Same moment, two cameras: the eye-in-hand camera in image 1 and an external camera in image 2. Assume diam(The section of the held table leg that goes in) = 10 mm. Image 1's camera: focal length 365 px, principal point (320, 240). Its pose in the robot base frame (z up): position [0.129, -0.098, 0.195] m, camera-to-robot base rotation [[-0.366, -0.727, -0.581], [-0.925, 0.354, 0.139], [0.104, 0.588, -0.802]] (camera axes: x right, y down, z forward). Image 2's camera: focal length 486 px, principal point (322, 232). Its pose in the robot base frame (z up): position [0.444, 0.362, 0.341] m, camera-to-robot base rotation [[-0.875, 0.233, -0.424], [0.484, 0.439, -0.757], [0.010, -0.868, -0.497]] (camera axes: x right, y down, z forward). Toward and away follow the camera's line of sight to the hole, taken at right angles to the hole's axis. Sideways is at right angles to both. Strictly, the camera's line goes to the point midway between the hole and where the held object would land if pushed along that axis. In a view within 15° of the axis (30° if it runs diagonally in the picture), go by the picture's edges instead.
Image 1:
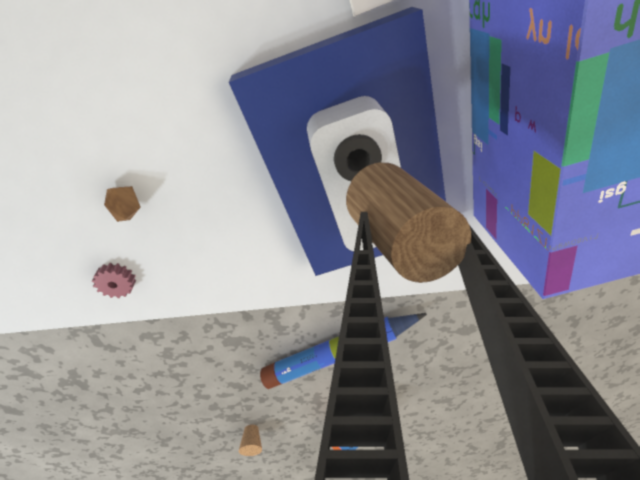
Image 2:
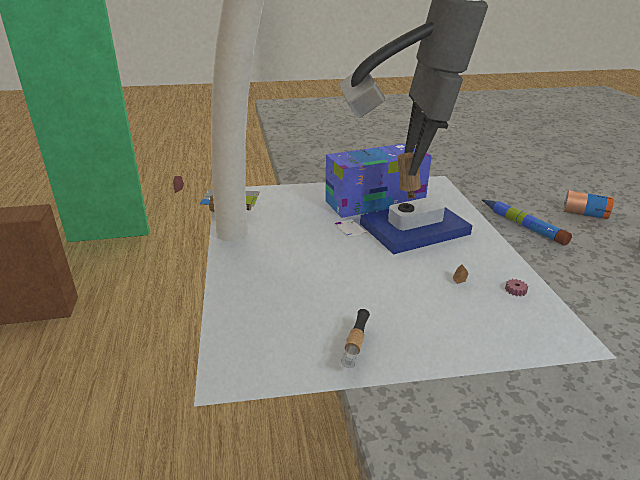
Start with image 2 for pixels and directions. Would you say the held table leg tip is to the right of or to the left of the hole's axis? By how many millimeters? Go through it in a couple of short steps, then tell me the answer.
Leading end at (411, 197), hole at (406, 206)
Gap along the axis ≈ 12.5 mm
Pushed straight in, it lands at (410, 205)
Its miss has a component of 3.9 px right
Scale that way ≈ 0.73 px/mm
Offset = 3.9 / 0.73 = 5.3 mm
Answer: 5.3 mm right

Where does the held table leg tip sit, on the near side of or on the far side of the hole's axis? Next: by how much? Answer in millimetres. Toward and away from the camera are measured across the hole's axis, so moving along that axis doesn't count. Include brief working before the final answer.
Image 2: leading end at (411, 197), hole at (406, 206)
Image 1: leading end at (367, 185), hole at (358, 160)
Let g be the gap along the axis, d the offset away from image 2's camera, and s the offset to the right in image 2
s ≈ 5.3 mm
In image 2 it looks 12.9 mm out along the axis: 0.9 g + 0.44 d = 12.9
In image 1 it looks -0.9 mm across the axis (right is positive): 0.71 d - 0.7 s = -0.9
Solving: g = 12.4 mm, d = 4.0 mm
Answer: 4.0 mm to the far side

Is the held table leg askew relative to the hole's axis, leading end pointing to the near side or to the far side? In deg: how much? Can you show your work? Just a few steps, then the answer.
If it were straight, the held table leg would be seen about 65° from end-on
It's seen about 68° from end-on
Its tail end leans 68 - 65 = 3° to the far side, so its leading end points to the near side
Answer: 3 deg to the near side

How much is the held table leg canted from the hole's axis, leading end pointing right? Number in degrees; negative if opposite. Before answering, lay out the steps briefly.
Leading end at (411, 197)
50 mm back along its center line: (408, 162)
If it were straight, that would be at (415, 163)
The difference has a component of 7.2 px left
At about 0.77 px/mm, that's 7.2 / 0.77 = 9.4 mm
Its tail end leans asin(9.4 / 50) = 11° that way, so its leading end points right
Answer: 11
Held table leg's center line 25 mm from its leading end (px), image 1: (388, 205)
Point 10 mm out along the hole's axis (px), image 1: (362, 170)
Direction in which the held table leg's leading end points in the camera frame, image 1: [-0.21, -0.44, 0.87]
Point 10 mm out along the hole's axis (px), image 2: (407, 199)
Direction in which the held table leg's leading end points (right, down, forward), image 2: [0.16, 0.90, 0.41]
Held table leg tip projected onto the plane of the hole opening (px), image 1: (362, 173)

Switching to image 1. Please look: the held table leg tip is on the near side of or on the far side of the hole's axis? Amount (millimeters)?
6.6 mm to the far side
